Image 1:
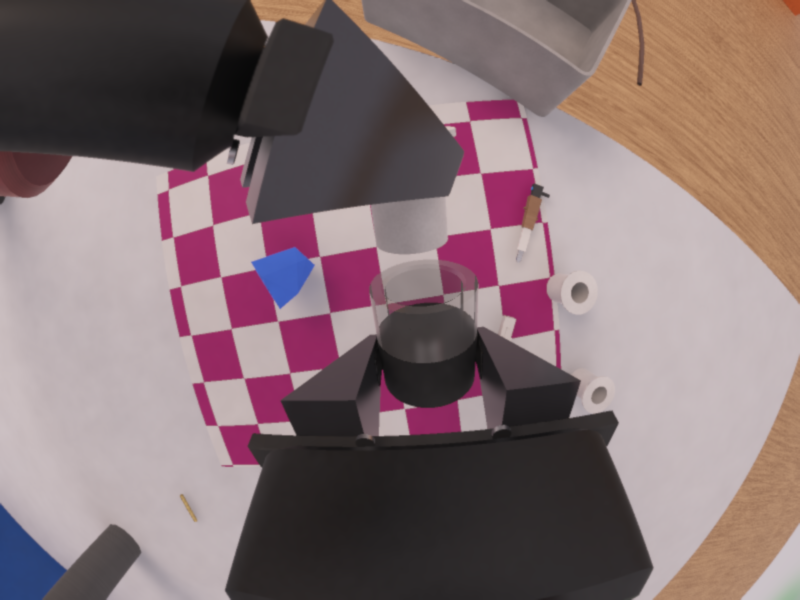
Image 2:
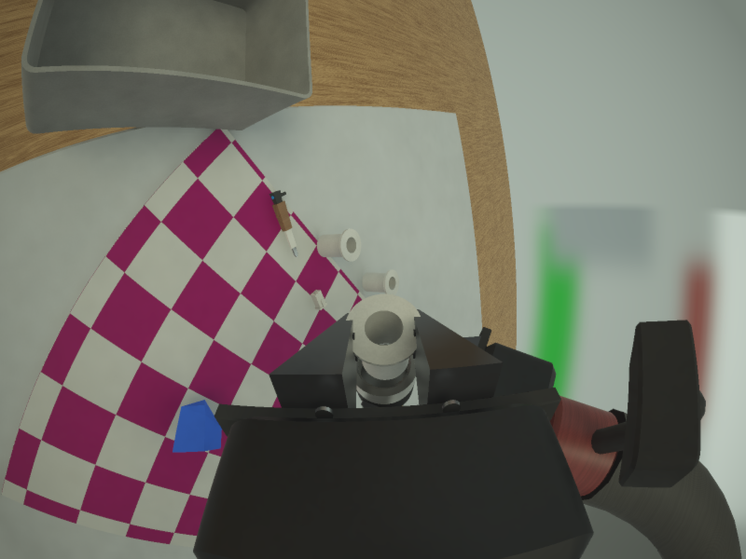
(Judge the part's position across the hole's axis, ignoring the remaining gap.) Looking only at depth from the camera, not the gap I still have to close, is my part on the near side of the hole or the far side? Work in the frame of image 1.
It's on the near side.
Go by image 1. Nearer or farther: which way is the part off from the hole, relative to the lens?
Nearer
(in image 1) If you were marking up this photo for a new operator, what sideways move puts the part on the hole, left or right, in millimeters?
Right, 3 mm
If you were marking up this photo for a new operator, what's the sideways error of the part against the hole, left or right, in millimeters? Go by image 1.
Left, 3 mm
